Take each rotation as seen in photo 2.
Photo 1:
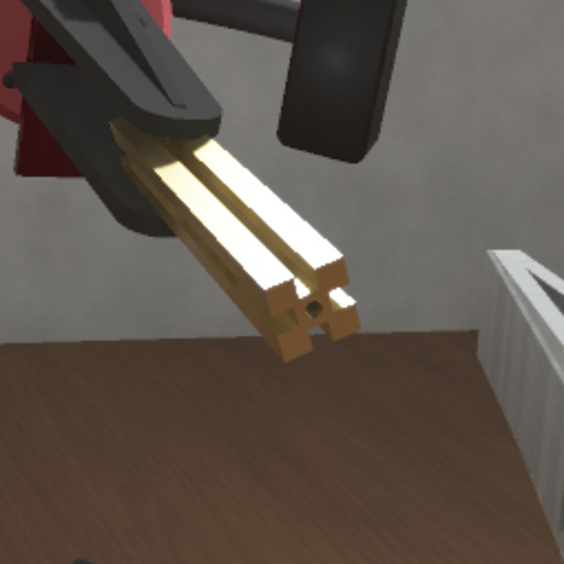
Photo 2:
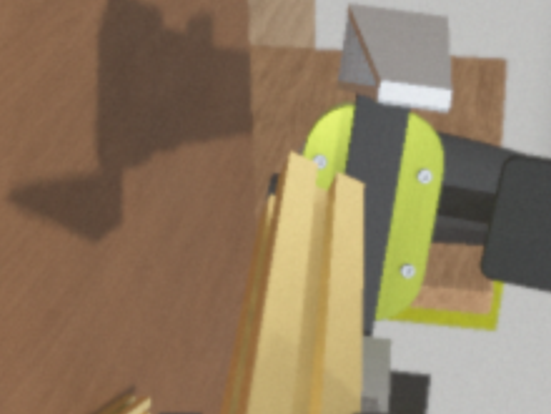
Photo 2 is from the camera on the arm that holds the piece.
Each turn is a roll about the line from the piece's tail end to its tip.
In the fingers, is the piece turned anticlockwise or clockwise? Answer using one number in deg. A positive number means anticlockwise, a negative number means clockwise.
-24

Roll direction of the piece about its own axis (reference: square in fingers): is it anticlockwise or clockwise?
clockwise

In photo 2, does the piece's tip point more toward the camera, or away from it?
away
